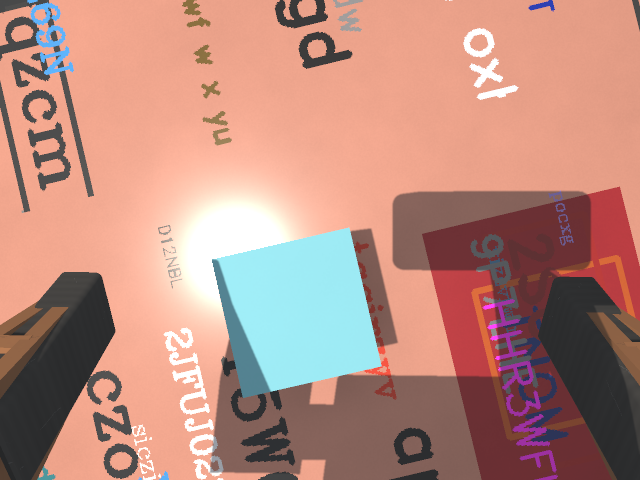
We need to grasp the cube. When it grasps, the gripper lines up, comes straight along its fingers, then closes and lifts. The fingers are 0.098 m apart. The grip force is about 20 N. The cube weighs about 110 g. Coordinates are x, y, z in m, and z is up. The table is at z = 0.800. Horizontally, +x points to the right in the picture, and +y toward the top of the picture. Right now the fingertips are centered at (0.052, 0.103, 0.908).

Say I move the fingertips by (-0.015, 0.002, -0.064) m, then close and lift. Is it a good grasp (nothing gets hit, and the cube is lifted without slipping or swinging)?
Yes.

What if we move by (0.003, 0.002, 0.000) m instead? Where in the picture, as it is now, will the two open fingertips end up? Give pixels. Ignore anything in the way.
(123, 296) and (558, 300)

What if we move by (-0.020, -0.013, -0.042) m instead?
(101, 331) and (418, 335)
